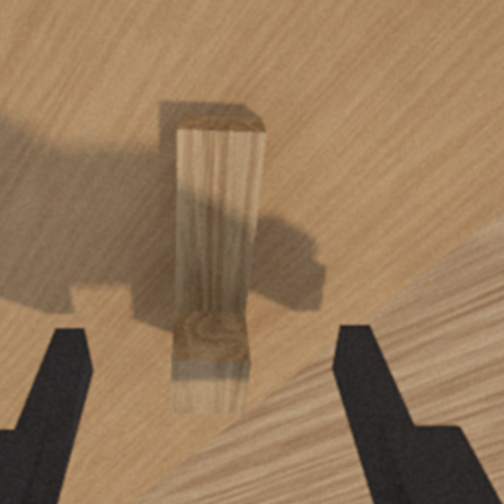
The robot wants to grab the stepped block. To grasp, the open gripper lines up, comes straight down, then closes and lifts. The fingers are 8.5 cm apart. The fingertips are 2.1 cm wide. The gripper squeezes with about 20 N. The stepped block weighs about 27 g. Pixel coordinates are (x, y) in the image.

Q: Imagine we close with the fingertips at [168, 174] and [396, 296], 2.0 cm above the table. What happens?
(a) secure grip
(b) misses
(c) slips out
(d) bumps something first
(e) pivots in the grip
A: b
